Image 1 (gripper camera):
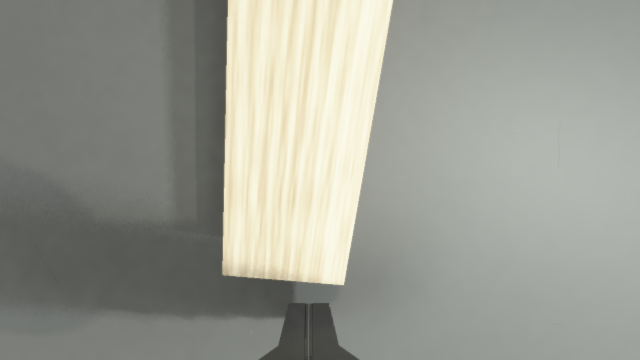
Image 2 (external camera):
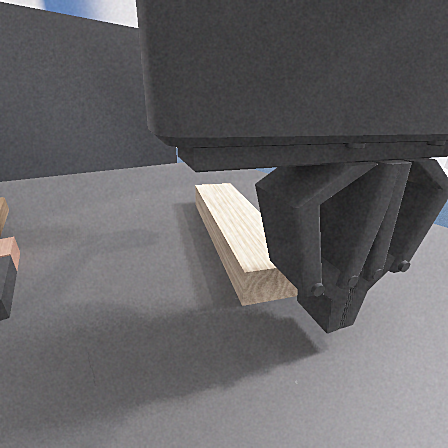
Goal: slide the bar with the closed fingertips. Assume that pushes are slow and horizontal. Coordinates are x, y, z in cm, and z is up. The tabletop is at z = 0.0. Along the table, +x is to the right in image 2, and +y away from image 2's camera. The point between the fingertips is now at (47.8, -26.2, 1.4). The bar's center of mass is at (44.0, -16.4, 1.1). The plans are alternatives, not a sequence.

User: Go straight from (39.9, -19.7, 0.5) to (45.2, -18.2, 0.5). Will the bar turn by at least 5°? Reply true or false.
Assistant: true

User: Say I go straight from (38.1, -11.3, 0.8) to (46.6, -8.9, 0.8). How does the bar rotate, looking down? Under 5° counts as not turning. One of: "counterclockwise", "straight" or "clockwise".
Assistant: clockwise
